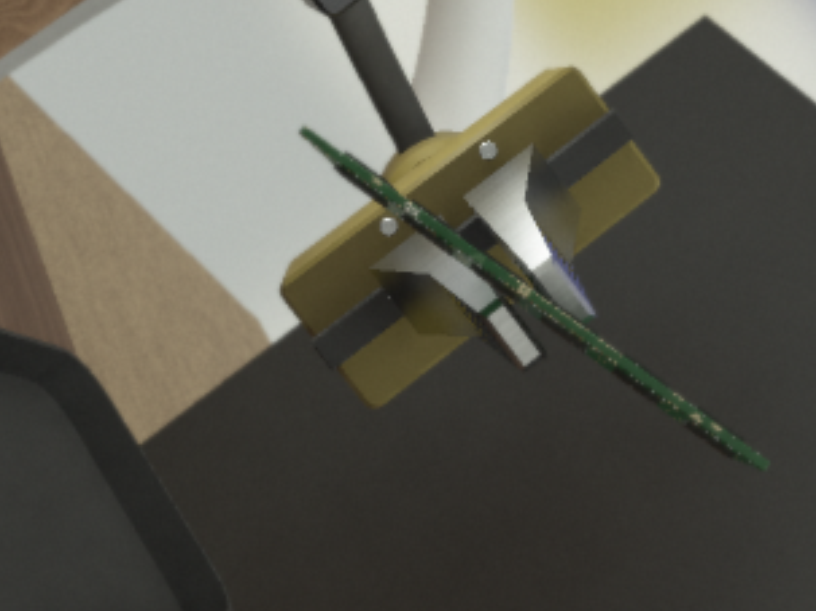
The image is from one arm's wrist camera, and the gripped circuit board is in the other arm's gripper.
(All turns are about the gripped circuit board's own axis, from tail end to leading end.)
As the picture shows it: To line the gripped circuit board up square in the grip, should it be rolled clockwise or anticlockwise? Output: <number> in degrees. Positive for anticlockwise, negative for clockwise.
-17
